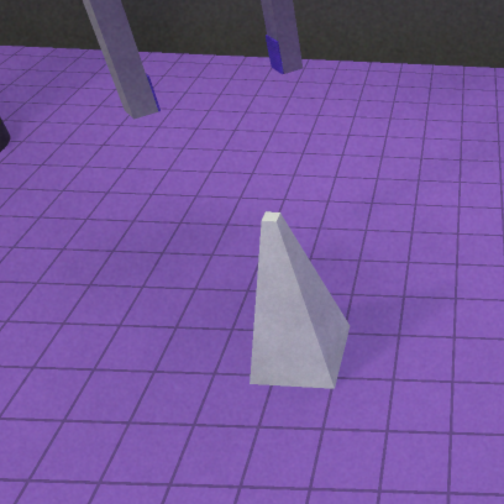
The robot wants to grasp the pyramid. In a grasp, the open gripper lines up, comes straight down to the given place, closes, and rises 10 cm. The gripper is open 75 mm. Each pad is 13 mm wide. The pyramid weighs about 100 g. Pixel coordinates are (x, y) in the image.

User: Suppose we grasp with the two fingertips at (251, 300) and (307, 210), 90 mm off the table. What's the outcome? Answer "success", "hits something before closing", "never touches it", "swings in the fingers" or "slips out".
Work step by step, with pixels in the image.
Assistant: Way in: clear.
The fingers overlap it by 19 mm from their tips.
Width at the pads: 16 mm
Once gripped, the pads press on it about 10° from head-on.
Weight: about 100 g
Center of mass: (294, 319), 3 mm horizontally from the middle of where it's gripped
The pads can hold that.
Answer: success
